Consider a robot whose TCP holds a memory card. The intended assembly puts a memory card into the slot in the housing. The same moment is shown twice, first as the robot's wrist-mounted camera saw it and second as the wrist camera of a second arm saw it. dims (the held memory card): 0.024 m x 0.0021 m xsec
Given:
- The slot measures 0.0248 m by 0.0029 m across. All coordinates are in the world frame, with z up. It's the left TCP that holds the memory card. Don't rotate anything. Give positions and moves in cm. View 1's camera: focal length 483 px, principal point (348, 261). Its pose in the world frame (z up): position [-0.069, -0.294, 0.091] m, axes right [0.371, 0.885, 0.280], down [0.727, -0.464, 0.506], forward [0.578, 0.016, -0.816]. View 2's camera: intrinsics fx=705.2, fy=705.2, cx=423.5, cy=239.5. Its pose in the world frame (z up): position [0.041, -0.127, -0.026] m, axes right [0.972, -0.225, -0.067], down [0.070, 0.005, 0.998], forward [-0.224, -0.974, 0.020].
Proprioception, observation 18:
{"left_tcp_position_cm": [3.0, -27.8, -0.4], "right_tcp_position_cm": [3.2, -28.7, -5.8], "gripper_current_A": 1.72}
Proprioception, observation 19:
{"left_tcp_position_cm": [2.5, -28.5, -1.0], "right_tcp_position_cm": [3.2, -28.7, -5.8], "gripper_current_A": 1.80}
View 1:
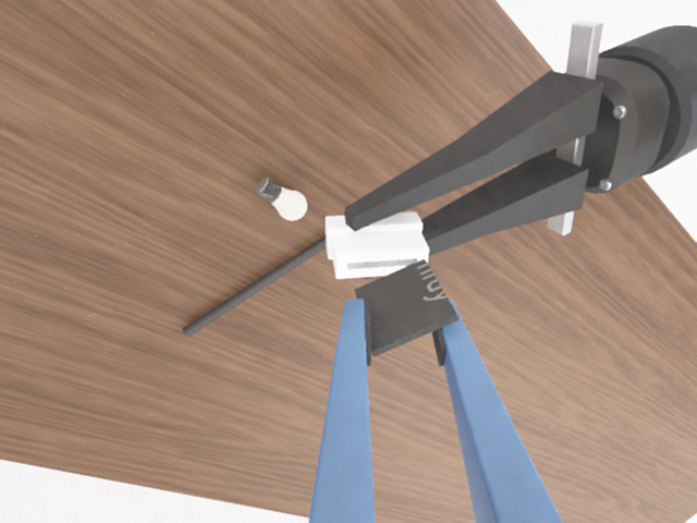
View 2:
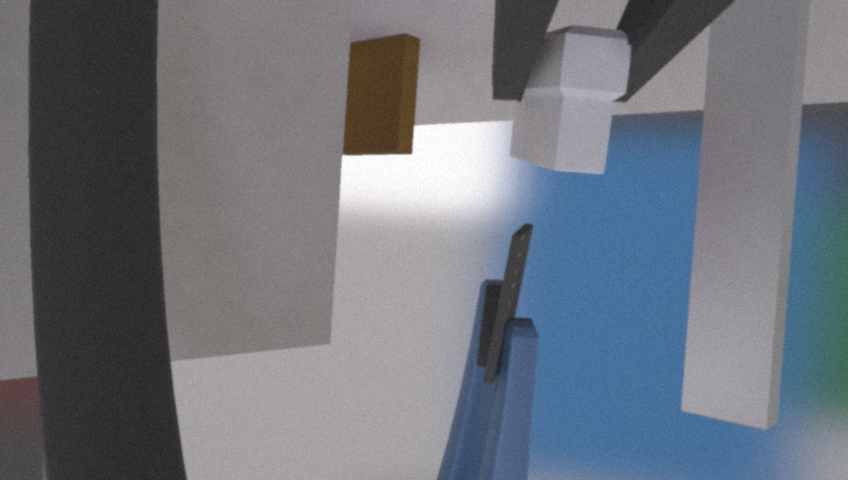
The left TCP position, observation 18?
[3.0, -27.8, -0.4]

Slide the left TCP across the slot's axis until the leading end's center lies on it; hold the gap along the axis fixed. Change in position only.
[0.4, -0.2, 0.0]

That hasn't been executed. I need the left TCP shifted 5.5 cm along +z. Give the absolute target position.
[2.5, -28.5, 4.5]
